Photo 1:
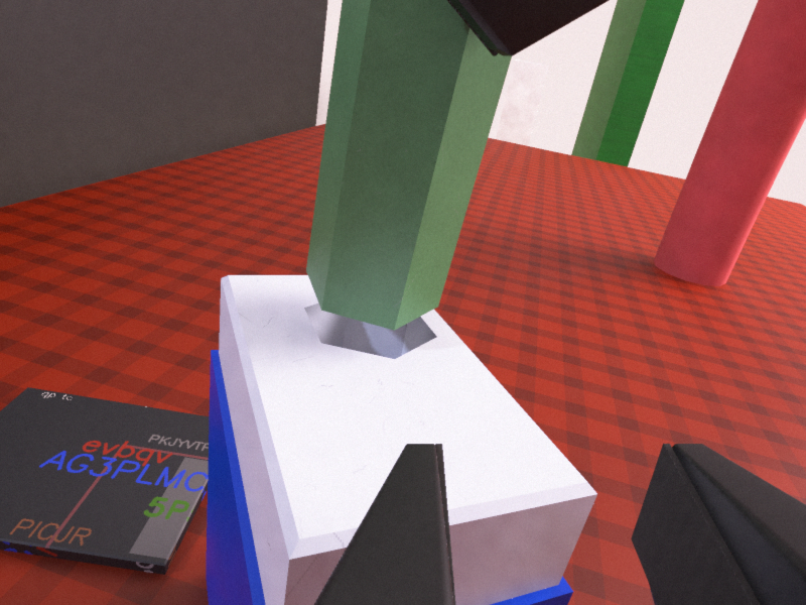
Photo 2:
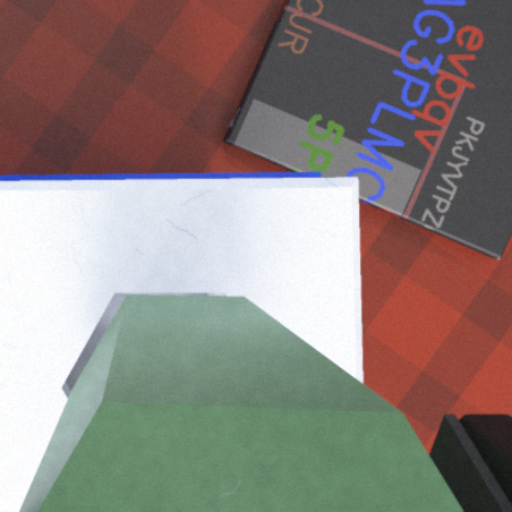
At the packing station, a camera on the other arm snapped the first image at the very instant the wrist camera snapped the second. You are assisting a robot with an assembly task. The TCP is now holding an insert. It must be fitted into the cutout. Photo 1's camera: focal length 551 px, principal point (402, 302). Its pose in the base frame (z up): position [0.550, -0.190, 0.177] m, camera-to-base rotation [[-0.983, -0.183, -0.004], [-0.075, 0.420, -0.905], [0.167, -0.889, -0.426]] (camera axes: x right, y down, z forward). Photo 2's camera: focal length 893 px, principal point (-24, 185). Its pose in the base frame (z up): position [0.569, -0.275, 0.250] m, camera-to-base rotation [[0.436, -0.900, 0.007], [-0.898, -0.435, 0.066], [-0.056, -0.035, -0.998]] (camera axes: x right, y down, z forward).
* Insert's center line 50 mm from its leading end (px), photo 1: (420, 59)
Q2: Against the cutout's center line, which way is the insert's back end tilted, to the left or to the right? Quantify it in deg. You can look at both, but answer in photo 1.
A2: Right, 3°
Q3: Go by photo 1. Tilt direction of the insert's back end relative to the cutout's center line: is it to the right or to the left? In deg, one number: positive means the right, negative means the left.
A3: 3
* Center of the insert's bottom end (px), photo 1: (371, 288)
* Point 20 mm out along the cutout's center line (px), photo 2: (196, 418)
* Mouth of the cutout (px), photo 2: (171, 388)
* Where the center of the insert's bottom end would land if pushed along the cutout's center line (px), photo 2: (175, 383)
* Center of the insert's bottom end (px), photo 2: (186, 395)
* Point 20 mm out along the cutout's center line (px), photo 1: (383, 243)
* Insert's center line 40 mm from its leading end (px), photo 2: (205, 475)
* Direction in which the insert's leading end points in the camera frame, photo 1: [-0.21, 0.82, 0.53]
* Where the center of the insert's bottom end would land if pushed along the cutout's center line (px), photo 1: (366, 320)
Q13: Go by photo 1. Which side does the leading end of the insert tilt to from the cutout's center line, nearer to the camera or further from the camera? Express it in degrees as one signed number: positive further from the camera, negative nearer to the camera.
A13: 7
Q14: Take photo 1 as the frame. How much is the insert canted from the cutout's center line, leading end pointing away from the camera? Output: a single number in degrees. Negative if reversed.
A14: 7
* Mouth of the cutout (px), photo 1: (370, 322)
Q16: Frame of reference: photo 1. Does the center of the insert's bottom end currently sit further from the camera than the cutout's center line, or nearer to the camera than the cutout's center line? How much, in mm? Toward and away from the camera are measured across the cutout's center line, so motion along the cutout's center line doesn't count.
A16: Further, 0.4 mm
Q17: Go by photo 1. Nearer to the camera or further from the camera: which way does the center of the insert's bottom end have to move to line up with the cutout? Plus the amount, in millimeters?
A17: Nearer, 0.4 mm
